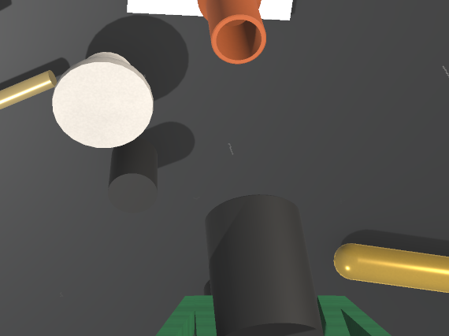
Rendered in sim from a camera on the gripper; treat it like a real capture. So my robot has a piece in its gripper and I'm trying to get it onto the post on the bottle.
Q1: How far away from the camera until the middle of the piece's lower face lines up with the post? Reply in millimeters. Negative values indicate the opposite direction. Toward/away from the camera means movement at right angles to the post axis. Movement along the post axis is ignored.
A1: -13.5

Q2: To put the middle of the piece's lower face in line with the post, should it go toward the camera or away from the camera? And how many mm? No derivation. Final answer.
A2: Toward, 13.5 mm

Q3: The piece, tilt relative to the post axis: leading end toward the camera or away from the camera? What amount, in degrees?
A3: Toward, 21.4°
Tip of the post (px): [238, 40]
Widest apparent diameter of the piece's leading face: 96 px
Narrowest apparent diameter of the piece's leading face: 46 px
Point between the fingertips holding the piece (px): [264, 306]
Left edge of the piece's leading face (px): [205, 224]
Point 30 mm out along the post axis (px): [254, 110]
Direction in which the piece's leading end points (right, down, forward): [-0.04, -0.75, 0.66]
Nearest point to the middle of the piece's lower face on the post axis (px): [264, 153]
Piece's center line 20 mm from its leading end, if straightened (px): [267, 304]
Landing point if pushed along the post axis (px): [230, 94]
